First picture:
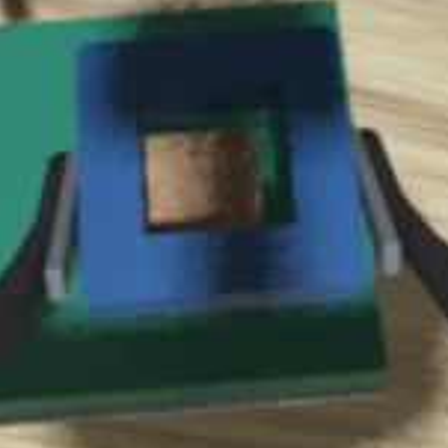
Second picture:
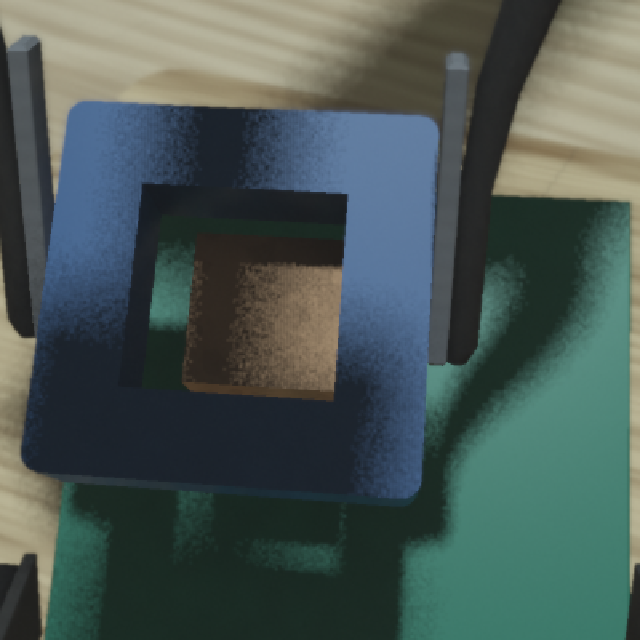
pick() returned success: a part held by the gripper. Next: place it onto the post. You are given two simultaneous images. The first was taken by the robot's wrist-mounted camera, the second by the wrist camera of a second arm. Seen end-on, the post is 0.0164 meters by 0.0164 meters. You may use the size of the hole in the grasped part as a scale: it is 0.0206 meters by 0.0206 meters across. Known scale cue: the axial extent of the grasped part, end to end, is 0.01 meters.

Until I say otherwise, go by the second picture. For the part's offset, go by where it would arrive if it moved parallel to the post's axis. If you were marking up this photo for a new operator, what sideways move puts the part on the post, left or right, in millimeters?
Right, 2.0 mm
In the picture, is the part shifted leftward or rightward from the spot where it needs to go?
It's shifted leftward.
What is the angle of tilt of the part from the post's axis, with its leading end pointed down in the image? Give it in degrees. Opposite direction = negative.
0.0
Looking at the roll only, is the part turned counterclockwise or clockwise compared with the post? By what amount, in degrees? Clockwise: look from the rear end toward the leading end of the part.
0.1° clockwise
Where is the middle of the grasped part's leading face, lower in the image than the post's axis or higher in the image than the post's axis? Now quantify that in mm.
0.3 mm lower
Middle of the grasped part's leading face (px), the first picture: [216, 180]
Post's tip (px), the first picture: [203, 184]
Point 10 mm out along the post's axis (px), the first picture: [200, 162]
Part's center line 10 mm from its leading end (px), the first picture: [214, 157]
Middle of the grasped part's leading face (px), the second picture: [247, 313]
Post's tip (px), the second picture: [265, 310]
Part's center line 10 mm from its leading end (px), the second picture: [235, 289]
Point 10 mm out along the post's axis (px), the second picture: [255, 286]
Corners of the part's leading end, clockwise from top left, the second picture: [93, 137], [435, 153], [417, 508], [48, 481]
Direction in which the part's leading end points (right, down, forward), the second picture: [0.07, 0.26, 0.96]
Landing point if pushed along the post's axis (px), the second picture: [247, 313]
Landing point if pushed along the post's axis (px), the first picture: [216, 180]
